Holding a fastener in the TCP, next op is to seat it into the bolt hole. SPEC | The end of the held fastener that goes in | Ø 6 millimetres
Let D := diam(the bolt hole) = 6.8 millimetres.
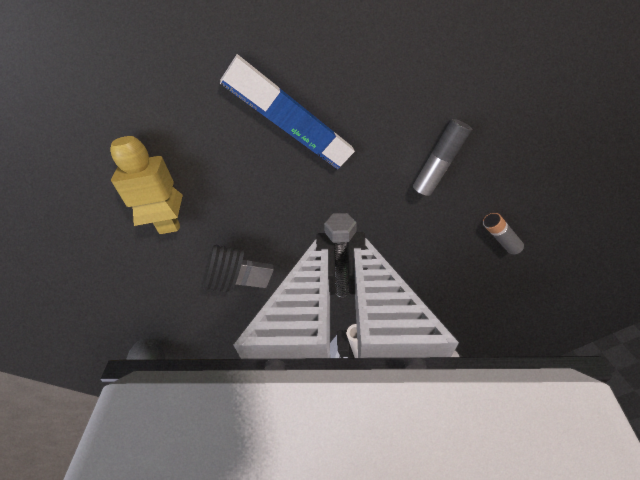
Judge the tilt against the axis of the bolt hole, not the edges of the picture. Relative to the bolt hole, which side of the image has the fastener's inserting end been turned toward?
Left
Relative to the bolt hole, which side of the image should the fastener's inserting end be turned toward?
Right
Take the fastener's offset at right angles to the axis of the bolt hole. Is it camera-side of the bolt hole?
Yes.
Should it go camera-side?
No.
